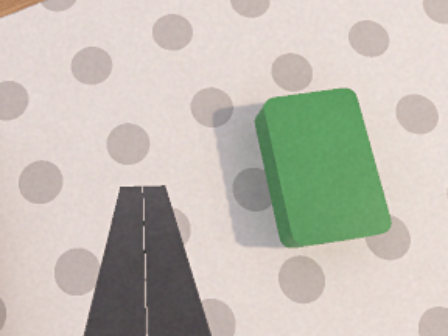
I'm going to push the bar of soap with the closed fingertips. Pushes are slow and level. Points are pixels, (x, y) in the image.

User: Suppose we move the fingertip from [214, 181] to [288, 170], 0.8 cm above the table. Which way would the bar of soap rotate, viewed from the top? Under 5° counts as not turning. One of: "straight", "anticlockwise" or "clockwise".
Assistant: straight
